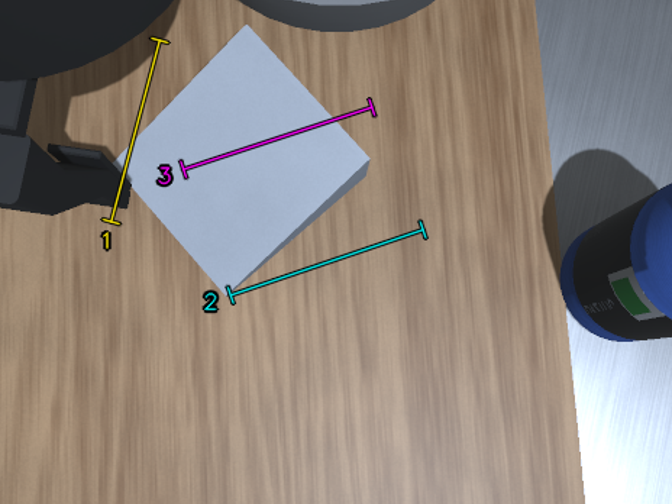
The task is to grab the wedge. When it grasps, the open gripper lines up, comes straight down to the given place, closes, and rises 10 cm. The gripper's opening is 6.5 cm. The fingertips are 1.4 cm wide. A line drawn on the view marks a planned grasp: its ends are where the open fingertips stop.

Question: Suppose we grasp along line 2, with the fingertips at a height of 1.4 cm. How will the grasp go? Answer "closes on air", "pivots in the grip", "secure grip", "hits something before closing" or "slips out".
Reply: closes on air
